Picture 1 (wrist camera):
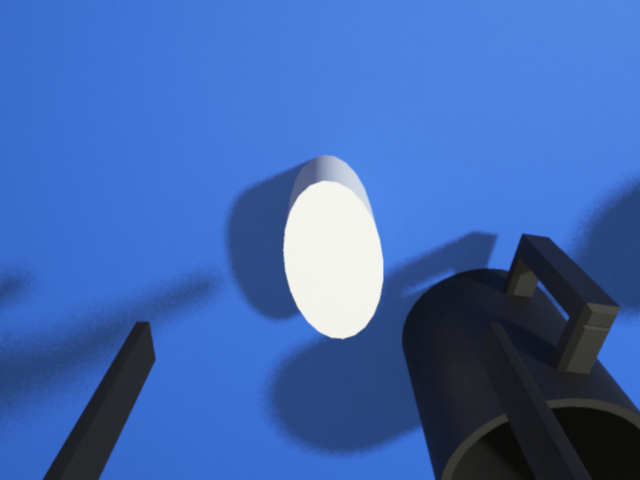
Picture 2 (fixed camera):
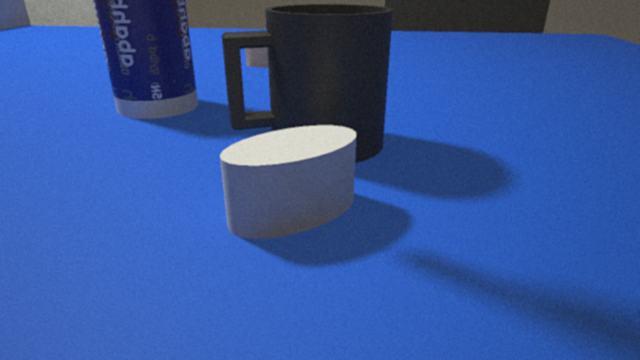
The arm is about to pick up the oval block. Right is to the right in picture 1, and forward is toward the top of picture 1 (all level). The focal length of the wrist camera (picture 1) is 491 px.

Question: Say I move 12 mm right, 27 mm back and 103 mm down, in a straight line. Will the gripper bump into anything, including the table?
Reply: No

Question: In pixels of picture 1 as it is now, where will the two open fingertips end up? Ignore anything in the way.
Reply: (255, 253) and (432, 254)

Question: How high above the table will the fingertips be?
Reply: 10 mm

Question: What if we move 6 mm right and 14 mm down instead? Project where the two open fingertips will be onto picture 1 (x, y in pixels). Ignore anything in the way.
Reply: (190, 310) and (488, 311)

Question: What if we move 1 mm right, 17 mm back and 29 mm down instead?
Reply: (190, 328) and (449, 328)

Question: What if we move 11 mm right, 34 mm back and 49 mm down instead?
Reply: (238, 335) and (461, 336)

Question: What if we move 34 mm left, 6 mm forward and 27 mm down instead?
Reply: (64, 268) and (342, 269)

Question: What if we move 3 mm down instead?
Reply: (157, 332) and (479, 333)
